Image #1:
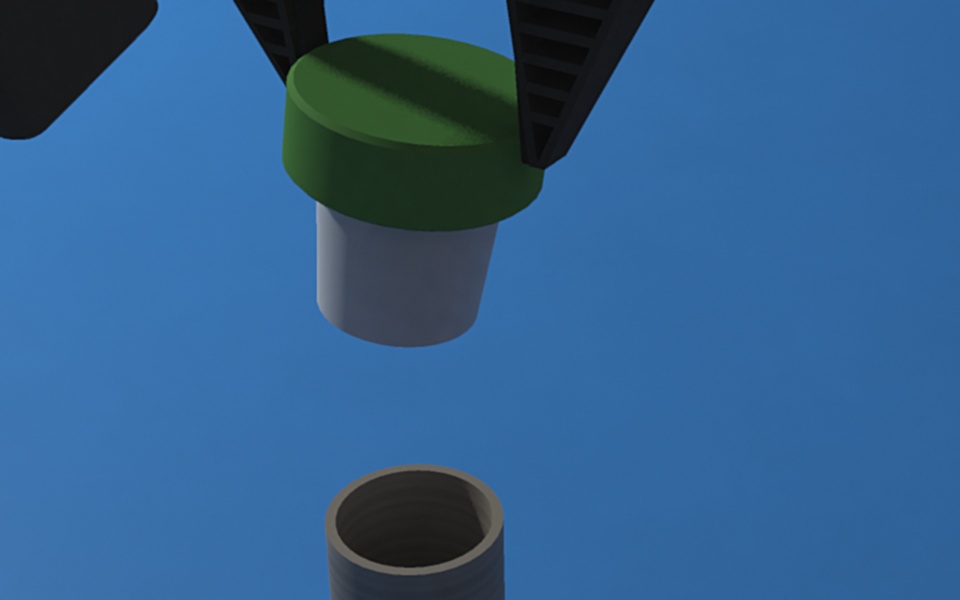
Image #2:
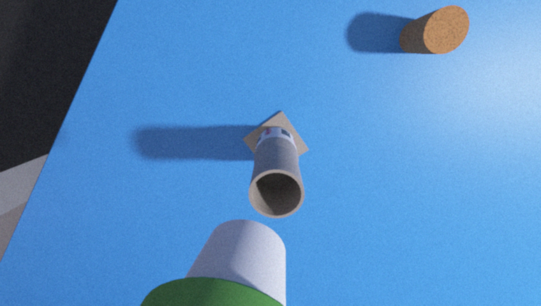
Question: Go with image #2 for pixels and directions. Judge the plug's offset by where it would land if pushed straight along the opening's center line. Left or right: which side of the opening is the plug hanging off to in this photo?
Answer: left

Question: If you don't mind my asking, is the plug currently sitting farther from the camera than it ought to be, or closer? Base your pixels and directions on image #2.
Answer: closer

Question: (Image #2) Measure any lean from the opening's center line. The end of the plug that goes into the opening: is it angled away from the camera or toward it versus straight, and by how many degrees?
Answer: Toward the camera, 5°

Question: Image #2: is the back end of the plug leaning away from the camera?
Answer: yes

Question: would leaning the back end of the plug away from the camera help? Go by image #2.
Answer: no

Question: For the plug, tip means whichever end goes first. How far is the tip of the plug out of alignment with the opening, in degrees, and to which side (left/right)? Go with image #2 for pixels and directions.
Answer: 6 degrees, right

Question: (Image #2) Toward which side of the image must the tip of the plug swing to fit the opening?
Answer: Left
